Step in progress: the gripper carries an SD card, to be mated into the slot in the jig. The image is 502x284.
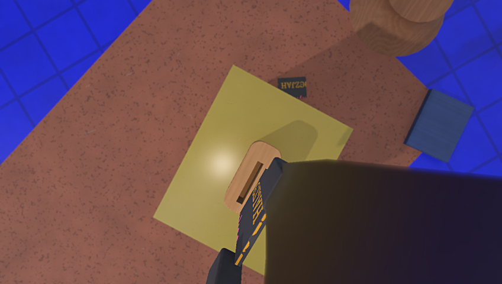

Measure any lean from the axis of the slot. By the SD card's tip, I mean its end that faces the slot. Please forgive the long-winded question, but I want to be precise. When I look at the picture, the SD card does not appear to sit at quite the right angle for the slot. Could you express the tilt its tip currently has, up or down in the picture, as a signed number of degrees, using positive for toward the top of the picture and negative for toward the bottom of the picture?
+7°

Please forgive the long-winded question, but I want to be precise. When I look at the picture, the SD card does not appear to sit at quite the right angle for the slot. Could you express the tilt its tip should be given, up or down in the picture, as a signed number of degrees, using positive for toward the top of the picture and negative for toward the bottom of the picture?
-7°

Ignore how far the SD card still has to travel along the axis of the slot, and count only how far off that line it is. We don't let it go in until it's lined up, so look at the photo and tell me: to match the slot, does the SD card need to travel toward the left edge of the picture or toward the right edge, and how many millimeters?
Toward the left edge, 2.2 mm
